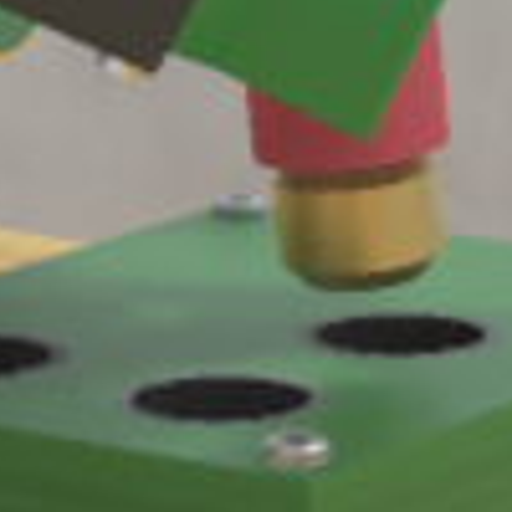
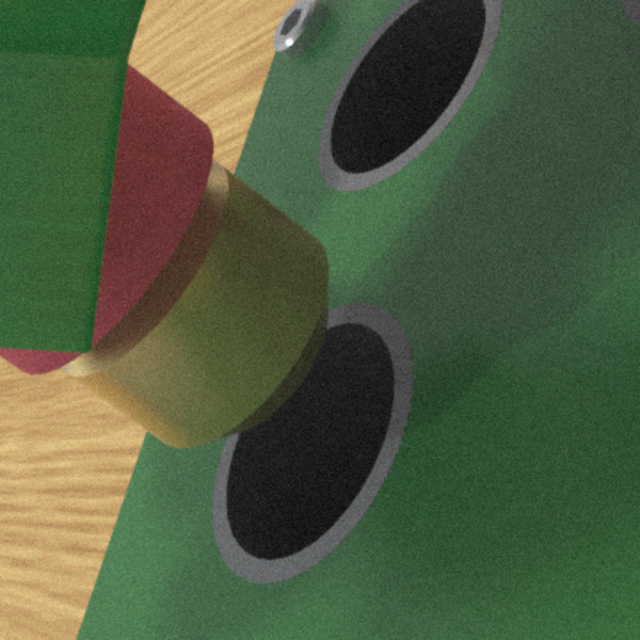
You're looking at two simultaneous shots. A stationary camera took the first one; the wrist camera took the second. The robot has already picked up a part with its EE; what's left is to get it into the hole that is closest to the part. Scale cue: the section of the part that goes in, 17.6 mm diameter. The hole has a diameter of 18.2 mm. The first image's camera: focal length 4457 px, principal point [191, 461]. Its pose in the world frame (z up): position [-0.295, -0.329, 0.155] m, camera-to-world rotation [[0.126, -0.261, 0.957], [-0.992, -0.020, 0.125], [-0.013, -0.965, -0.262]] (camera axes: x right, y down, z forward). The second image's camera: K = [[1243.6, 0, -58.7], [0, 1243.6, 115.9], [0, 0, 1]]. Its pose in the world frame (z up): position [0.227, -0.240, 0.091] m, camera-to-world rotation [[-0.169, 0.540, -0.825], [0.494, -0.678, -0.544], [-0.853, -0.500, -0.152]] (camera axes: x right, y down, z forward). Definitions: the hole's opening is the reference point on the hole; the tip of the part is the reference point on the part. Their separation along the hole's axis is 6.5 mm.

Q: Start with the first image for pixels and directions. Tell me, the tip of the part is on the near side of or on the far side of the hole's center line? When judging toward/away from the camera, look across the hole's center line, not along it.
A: near side
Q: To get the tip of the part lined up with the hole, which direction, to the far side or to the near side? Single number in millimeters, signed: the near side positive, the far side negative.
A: -0.7
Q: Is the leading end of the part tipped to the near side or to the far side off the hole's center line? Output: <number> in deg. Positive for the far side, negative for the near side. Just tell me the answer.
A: 2
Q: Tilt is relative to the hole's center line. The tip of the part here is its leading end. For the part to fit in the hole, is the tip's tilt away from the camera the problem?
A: Yes
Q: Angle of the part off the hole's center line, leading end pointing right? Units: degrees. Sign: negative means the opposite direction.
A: 6
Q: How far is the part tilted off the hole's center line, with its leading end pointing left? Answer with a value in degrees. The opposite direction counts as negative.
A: -6
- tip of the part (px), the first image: [365, 276]
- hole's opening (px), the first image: [400, 334]
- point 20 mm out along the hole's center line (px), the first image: [400, 148]
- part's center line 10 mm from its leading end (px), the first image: [355, 184]
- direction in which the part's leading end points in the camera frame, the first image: [0.12, 0.95, 0.28]
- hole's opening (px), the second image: [305, 437]
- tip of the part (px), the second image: [262, 356]
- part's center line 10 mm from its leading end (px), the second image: [153, 275]
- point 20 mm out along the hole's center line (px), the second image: [70, 303]
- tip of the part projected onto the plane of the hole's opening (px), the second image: [337, 399]
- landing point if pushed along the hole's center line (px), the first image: [366, 336]
